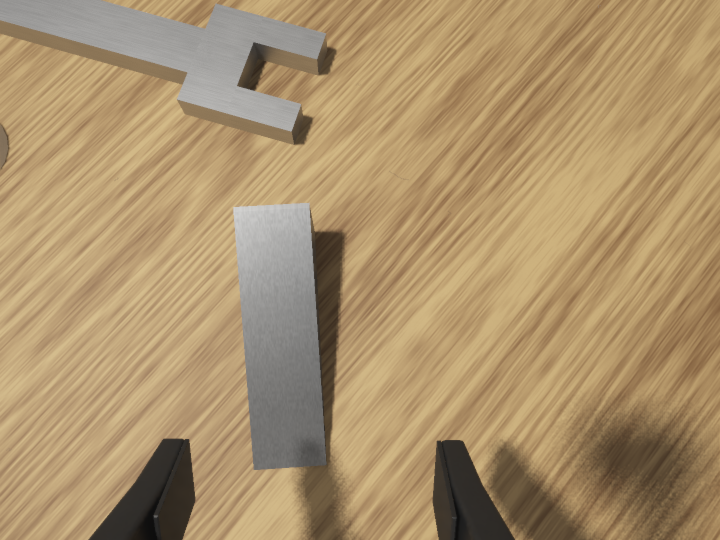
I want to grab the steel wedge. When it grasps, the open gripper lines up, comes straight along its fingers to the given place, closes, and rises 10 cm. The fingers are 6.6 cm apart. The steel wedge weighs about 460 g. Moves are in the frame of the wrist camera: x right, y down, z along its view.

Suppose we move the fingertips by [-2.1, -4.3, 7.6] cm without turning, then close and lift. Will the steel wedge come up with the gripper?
Yes.

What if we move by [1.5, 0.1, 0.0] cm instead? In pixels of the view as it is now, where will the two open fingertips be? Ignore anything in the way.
[249, 472] and [490, 473]

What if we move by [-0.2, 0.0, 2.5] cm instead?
[209, 444] and [419, 445]

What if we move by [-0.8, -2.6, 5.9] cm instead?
[214, 347] and [394, 349]

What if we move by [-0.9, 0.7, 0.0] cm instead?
[159, 496] and [401, 497]
